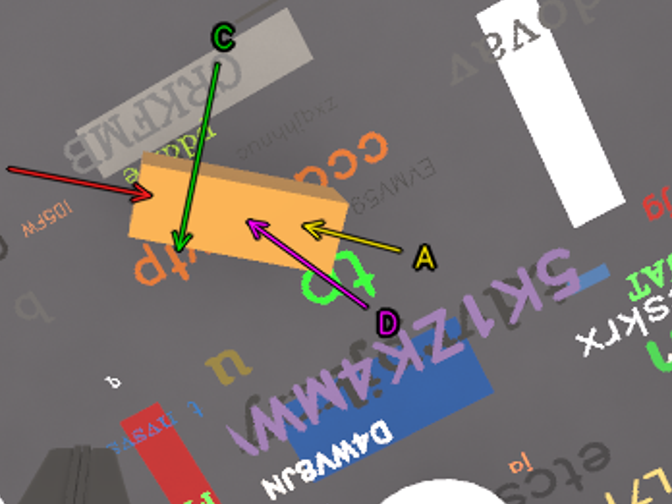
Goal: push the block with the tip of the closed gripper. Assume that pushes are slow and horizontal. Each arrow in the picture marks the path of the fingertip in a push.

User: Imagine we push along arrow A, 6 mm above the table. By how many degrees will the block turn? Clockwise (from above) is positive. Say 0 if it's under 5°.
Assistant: 0
